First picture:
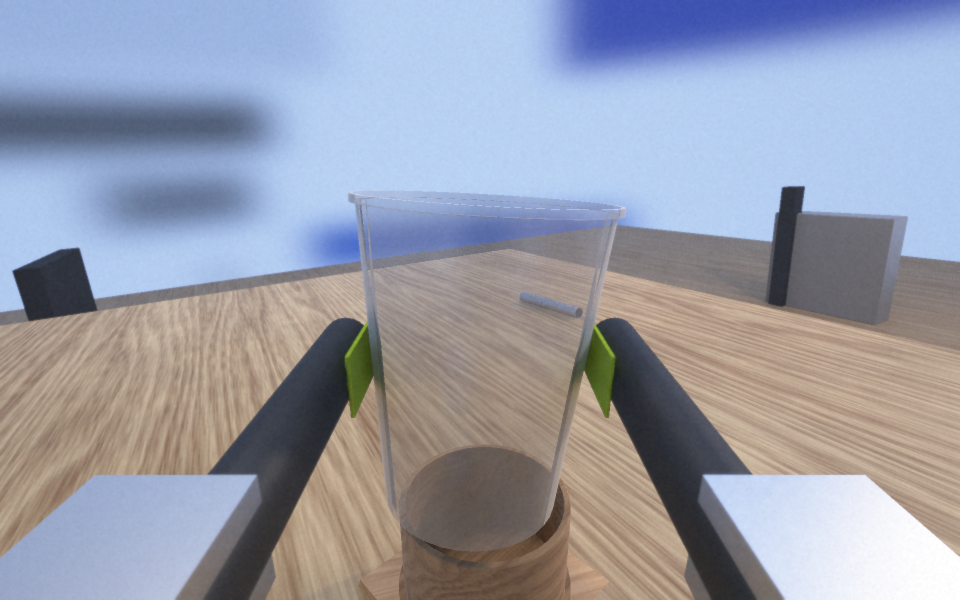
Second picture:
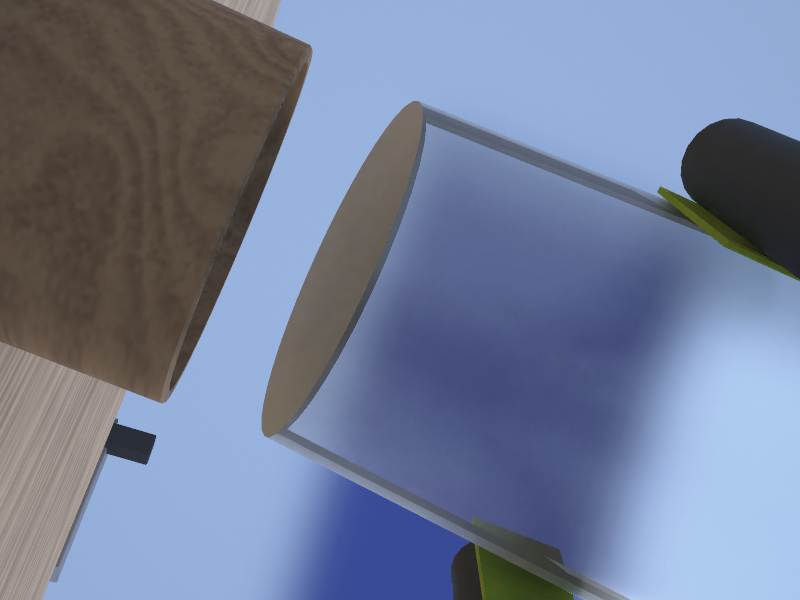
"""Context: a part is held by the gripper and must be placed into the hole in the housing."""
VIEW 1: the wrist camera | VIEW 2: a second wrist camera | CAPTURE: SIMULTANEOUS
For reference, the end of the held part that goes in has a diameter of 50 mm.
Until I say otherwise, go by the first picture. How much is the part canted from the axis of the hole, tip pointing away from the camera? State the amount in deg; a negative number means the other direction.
-4

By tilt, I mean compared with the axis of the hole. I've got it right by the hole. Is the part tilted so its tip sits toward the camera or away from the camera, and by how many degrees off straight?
Tip toward the camera, 4°

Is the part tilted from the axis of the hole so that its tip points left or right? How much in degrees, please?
left, 3°

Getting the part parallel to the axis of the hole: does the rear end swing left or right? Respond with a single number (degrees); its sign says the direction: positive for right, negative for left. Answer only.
-3

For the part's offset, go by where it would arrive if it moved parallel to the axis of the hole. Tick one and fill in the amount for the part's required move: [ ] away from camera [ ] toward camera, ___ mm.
Away from camera, 13.5 mm
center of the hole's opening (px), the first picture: (484, 495)
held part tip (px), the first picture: (470, 487)
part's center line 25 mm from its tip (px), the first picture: (474, 412)
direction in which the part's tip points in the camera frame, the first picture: [-0.05, 0.97, 0.25]
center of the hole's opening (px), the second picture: (240, 227)
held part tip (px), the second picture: (336, 266)
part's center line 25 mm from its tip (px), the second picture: (492, 337)
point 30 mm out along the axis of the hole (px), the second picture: (419, 302)
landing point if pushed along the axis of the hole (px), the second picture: (235, 224)
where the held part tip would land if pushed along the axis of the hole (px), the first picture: (470, 526)

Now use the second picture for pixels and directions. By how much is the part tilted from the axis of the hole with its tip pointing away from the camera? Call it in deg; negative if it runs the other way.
-5

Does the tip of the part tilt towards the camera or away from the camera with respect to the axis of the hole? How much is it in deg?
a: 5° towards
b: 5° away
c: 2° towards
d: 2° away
a
